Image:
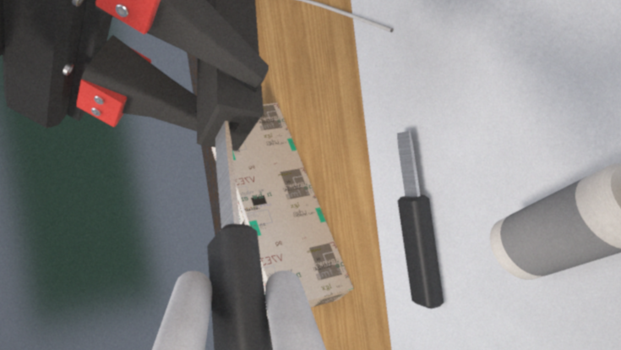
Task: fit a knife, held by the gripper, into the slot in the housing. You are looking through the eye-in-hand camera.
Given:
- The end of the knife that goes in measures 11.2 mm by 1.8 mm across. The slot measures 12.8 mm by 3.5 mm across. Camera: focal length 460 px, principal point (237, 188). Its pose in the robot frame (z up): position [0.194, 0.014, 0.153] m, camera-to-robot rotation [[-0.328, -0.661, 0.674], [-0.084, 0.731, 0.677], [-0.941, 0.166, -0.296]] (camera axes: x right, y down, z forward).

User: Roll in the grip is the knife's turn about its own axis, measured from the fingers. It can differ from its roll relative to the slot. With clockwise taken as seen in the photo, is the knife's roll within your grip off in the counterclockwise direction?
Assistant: No
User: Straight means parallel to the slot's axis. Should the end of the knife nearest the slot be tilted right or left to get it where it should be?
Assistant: right
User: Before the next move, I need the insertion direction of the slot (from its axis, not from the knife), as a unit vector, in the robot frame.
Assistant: [0.91, -0.34, -0.25]
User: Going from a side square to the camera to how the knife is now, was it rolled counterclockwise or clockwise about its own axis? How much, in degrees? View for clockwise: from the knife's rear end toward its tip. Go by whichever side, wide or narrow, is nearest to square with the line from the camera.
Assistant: clockwise, 21°
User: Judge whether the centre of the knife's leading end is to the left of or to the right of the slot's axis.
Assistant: left
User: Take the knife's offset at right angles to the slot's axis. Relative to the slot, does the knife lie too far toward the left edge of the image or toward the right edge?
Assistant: It lies too far toward the left edge.
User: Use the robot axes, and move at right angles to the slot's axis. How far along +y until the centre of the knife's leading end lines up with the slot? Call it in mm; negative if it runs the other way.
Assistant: 4
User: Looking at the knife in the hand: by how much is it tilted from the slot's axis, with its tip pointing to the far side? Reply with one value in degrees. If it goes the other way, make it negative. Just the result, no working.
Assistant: 0
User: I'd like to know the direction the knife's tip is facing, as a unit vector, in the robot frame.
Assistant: [0.92, -0.34, -0.19]
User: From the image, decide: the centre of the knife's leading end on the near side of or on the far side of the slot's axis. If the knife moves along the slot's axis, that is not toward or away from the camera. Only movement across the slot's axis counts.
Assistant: near side
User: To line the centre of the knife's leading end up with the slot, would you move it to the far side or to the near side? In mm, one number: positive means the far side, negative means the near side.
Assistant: 5
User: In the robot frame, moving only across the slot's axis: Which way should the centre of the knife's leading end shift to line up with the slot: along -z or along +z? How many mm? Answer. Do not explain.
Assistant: -z, 3 mm
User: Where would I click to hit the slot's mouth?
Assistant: (228, 132)
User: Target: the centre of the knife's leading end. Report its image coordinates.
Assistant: (221, 129)
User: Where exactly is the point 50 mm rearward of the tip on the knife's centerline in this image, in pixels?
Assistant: (234, 272)
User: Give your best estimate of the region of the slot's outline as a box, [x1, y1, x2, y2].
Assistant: [218, 121, 239, 142]
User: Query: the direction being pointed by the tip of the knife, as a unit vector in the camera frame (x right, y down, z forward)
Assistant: [-0.09, -0.89, 0.45]
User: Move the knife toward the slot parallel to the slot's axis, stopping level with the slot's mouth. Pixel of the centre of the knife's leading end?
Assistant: (221, 125)
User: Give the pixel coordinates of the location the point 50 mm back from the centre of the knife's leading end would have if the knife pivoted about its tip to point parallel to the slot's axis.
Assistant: (224, 273)
